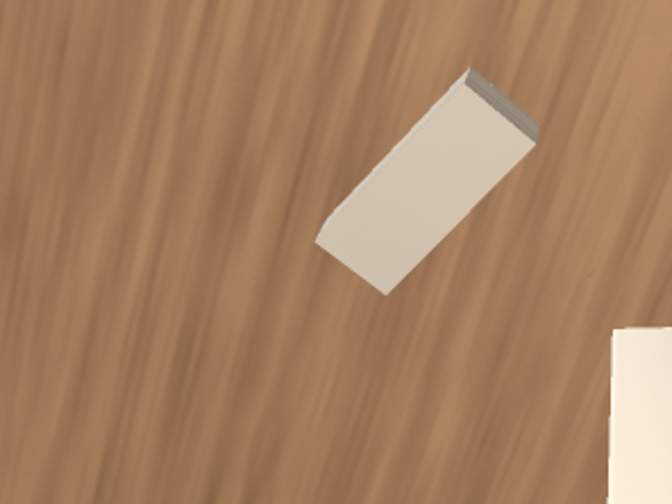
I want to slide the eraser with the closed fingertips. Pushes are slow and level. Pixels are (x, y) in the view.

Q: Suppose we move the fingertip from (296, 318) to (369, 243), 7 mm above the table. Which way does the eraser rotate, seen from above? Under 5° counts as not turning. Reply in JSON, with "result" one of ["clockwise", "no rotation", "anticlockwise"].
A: {"result": "no rotation"}
